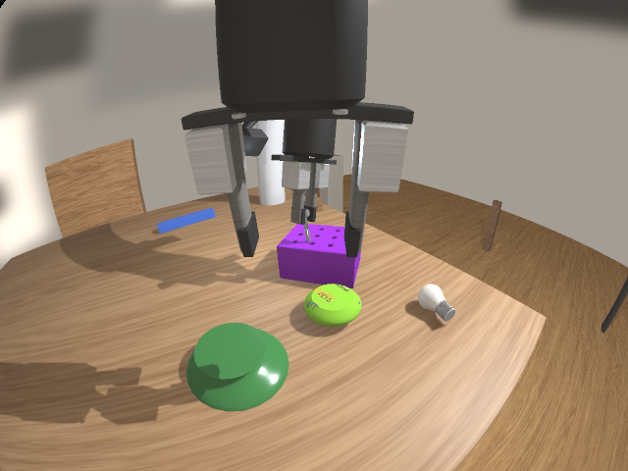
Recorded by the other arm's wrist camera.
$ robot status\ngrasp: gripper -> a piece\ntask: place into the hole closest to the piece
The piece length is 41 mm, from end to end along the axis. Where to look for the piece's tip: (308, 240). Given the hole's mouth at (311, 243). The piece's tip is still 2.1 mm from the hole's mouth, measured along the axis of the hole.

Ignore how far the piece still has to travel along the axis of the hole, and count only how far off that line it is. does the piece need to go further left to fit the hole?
no
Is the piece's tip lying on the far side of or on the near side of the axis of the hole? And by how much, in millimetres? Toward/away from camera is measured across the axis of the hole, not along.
Hard to tell from this view: probably between 4.0 mm to the near side and 8.0 mm to the far side. A closer look or another angle would help.
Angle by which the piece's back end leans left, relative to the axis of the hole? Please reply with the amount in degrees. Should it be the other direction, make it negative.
+7
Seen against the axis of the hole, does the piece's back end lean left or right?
left
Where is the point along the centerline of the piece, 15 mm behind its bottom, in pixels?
(306, 230)
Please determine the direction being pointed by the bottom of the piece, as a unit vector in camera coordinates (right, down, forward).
[0.14, 0.83, 0.55]
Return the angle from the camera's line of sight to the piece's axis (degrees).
57°
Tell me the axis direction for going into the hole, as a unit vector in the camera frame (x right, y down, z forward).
[0.02, 0.90, 0.43]
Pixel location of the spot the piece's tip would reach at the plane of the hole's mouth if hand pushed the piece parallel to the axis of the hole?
(308, 242)
